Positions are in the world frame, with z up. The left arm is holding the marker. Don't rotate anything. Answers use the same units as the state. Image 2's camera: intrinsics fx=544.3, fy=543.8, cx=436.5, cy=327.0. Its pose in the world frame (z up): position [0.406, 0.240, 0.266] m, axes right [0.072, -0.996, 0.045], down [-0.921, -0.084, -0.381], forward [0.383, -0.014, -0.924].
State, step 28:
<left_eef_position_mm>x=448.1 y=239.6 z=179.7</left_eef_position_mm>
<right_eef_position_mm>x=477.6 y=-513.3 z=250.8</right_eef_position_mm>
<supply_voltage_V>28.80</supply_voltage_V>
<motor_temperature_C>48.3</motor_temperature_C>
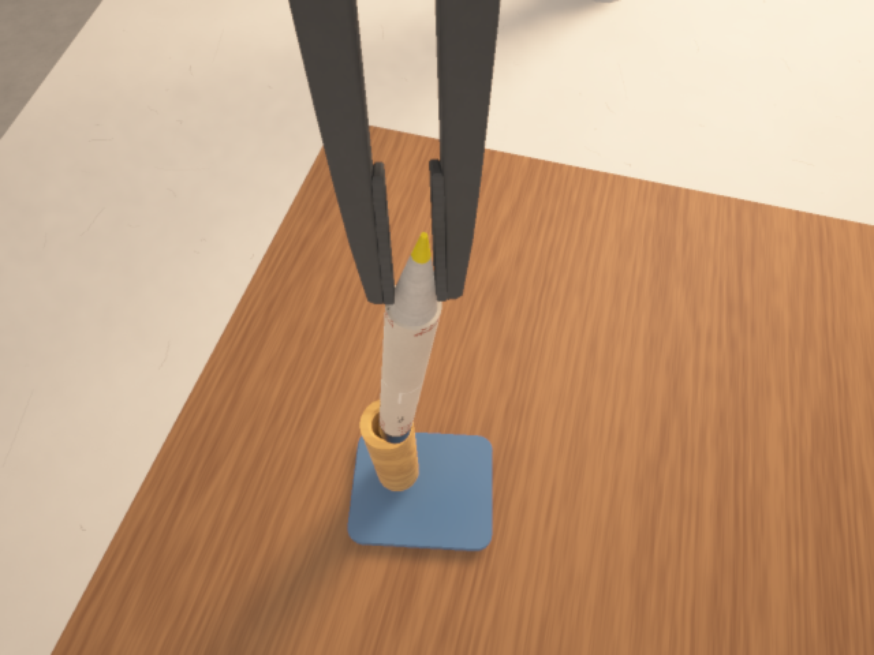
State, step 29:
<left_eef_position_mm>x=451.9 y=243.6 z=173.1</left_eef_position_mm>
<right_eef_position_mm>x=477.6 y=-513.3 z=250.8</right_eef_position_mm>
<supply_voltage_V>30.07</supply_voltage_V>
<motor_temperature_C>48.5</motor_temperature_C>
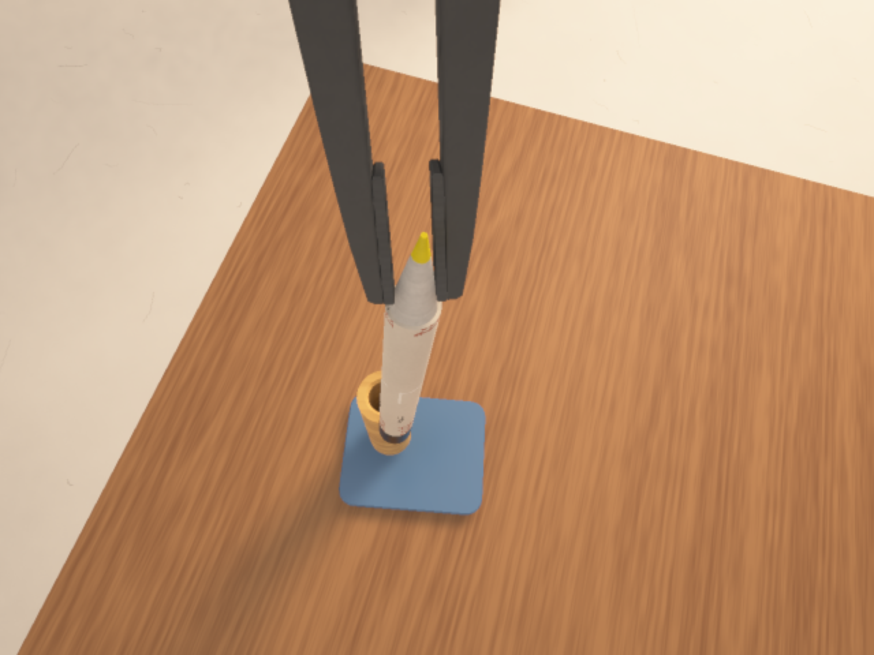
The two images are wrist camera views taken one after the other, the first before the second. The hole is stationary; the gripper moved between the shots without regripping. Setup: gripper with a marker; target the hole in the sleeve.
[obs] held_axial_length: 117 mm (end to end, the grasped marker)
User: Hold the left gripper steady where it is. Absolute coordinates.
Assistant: x=451.9 y=243.6 z=173.1
